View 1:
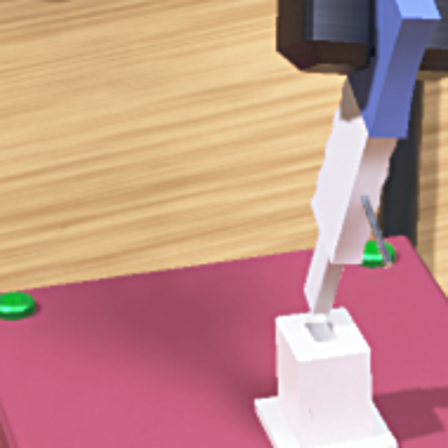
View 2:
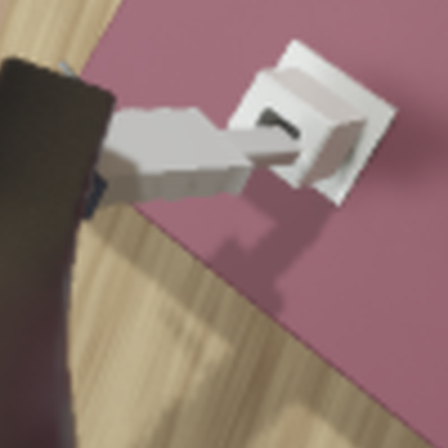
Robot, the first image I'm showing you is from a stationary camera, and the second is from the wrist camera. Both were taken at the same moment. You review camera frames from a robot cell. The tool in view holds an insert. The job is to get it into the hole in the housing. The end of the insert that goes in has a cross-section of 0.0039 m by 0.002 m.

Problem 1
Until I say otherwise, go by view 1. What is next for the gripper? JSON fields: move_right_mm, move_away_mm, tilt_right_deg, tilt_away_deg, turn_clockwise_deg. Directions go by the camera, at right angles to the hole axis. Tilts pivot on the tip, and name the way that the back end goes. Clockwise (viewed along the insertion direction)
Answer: {"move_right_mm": 0.5, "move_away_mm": -2.2, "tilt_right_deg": -13, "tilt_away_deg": 15, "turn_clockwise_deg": 0}
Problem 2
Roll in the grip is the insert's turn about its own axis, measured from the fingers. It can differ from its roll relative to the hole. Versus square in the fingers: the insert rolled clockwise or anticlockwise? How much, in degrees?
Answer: Anticlockwise, 1°
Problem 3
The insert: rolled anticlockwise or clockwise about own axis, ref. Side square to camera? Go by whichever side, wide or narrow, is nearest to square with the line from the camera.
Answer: Anticlockwise
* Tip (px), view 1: (316, 302)
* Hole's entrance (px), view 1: (322, 331)
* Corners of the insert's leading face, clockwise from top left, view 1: (303, 288), (321, 288), (330, 315), (312, 315)
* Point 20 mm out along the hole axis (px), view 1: (316, 149)
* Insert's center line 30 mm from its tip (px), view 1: (380, 72)
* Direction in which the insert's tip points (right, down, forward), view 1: [-0.21, 0.80, 0.56]
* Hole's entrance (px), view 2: (277, 129)
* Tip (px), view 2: (286, 145)
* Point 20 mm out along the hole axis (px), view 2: (184, 148)
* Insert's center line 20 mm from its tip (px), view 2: (125, 155)
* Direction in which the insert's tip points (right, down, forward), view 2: [0.65, 0.09, 0.76]
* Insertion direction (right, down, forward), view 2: [0.35, 0.07, 0.93]
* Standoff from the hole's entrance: 2 mm
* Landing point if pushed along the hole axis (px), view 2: (294, 143)
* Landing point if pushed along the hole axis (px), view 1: (317, 321)
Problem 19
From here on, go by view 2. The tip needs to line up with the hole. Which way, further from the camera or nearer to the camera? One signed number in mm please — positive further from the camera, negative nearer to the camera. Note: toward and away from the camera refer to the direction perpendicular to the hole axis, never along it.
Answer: 1
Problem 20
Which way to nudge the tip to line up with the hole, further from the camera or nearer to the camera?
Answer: Further
